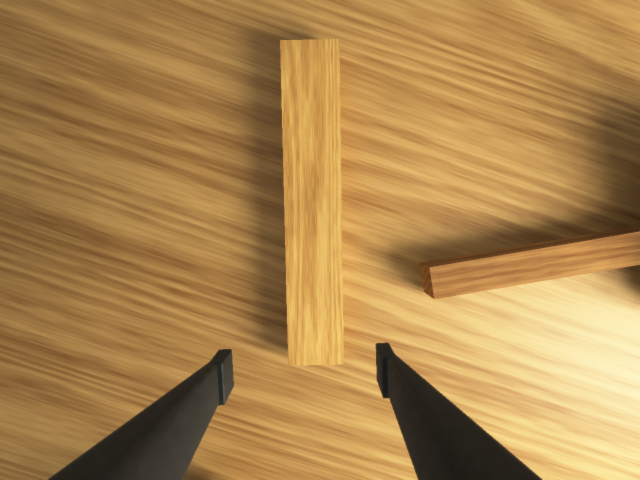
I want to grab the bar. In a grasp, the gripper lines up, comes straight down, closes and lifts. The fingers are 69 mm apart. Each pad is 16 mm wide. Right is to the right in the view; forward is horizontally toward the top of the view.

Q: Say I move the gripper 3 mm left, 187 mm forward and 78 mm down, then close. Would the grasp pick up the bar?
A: Yes

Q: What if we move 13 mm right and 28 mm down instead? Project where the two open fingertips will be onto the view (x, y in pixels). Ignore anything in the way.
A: [268, 344] and [389, 340]

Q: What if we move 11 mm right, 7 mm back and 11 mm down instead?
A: [260, 372] and [394, 366]

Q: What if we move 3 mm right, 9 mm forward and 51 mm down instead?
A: [258, 317] and [366, 313]

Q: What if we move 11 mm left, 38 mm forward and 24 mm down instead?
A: [224, 281] and [349, 276]

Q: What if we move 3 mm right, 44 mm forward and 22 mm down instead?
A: [248, 270] and [375, 265]

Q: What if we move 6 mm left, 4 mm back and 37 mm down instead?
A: [240, 345] and [355, 341]

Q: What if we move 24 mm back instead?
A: [234, 415] and [375, 409]
